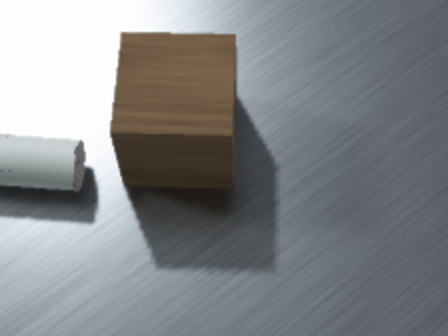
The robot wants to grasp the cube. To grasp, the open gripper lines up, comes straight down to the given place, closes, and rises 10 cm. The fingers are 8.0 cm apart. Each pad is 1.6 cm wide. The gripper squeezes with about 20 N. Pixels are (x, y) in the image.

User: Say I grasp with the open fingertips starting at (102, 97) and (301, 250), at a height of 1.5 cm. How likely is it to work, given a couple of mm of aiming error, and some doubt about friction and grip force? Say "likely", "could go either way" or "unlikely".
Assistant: could go either way
